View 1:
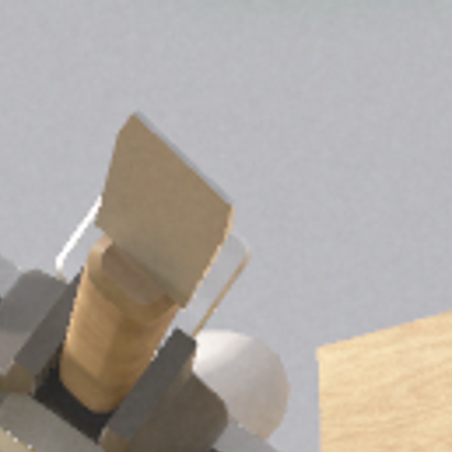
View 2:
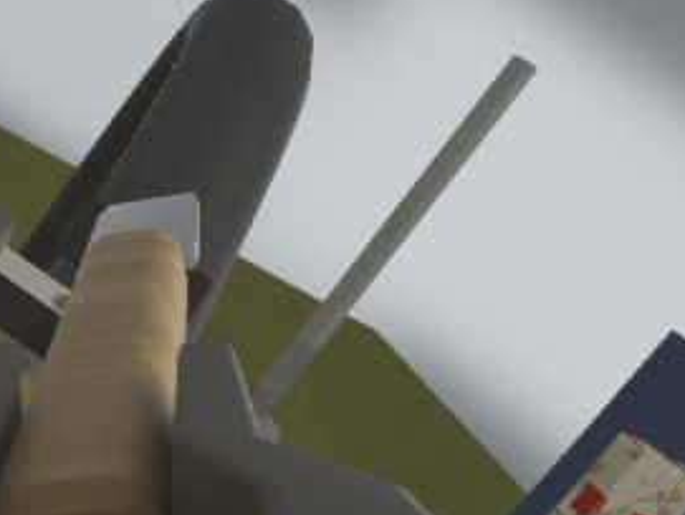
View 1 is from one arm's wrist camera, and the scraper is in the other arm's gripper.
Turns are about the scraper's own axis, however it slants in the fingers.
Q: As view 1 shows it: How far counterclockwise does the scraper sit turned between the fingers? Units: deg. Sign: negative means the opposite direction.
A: -9
